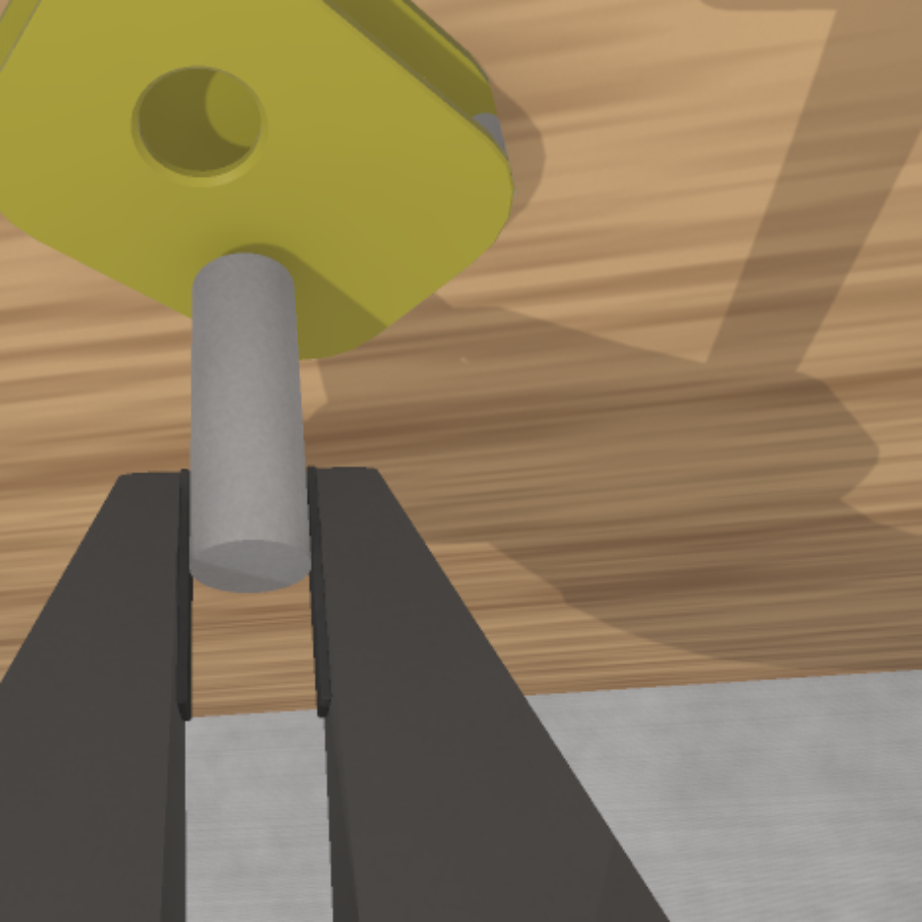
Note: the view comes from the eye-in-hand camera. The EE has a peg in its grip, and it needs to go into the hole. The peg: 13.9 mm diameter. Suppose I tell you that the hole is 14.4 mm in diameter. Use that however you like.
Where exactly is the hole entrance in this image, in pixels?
[199, 130]
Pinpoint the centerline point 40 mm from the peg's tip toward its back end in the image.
[250, 553]
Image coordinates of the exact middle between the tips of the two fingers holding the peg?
[248, 481]
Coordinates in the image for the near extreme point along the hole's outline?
[198, 73]
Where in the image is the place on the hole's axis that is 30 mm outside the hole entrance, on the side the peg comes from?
[197, 327]
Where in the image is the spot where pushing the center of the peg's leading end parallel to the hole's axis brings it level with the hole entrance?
[242, 270]
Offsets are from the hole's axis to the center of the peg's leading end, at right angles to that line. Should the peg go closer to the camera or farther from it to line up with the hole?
Closer
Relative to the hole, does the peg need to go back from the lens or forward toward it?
Forward toward the lens, 22.0 mm.
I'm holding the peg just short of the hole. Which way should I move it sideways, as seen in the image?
Left.
